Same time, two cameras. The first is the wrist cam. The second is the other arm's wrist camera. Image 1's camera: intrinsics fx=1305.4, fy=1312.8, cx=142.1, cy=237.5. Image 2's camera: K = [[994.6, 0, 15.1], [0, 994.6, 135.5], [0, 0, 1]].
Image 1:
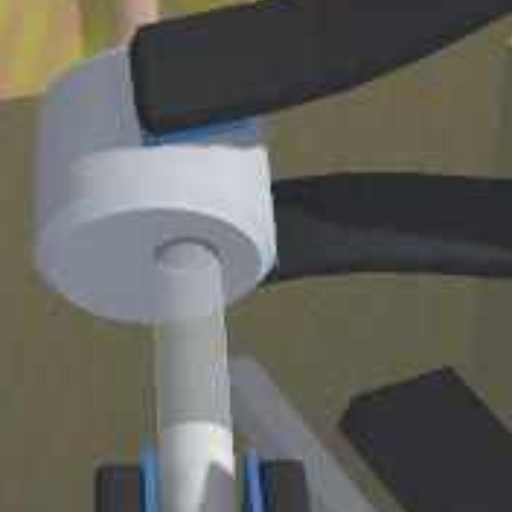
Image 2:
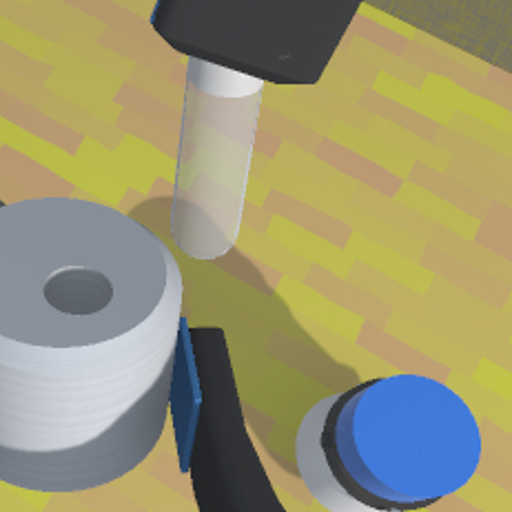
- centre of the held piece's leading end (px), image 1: [185, 249]
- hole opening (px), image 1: [185, 255]
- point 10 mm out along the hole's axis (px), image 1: [188, 317]
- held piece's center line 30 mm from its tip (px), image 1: [196, 470]
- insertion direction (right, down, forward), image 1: [-0.02, -0.83, 0.56]
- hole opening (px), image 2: [78, 289]
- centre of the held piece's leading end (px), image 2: [201, 249]
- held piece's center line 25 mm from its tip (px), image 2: [223, 85]
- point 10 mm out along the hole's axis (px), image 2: [80, 233]
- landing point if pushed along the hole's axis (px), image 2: [193, 300]
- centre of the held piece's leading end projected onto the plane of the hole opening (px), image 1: [182, 190]

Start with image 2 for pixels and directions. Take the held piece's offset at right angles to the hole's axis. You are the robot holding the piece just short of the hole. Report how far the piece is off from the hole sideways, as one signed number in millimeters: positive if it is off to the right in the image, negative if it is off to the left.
+15.5 mm
